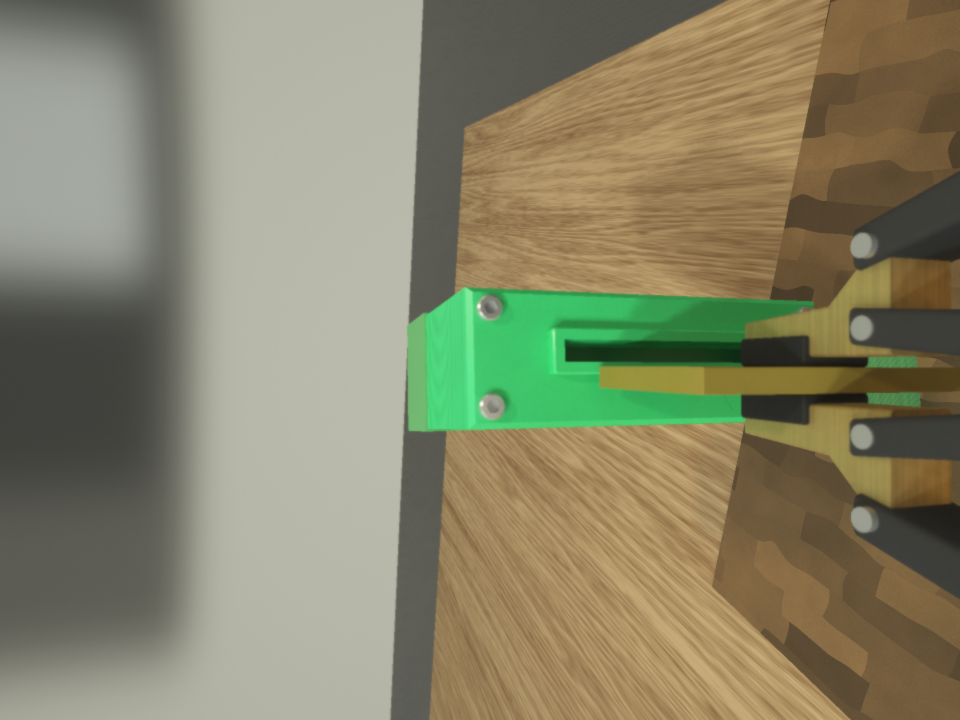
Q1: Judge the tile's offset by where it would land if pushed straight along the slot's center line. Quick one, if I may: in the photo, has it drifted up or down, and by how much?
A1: Down, 7.8 mm
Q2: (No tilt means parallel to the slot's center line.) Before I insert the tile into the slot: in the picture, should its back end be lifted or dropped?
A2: Lifted
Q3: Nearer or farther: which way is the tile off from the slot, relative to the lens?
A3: Farther
